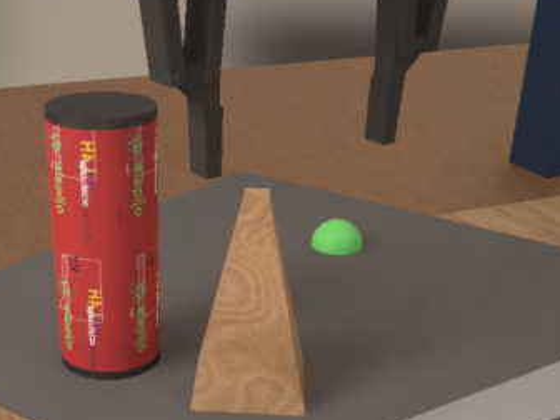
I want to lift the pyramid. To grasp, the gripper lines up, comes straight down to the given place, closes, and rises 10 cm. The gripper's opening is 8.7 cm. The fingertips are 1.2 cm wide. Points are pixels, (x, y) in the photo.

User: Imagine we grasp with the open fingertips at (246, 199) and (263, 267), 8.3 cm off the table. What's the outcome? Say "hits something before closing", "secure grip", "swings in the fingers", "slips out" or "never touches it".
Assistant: secure grip
